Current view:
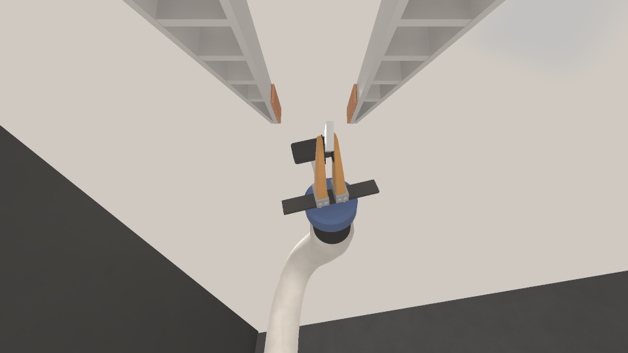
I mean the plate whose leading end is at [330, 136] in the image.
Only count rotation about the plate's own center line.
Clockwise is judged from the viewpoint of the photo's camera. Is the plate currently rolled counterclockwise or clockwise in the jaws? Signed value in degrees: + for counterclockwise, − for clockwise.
-12
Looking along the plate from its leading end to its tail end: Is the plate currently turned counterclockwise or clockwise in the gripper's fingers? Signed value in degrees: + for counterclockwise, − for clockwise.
-12
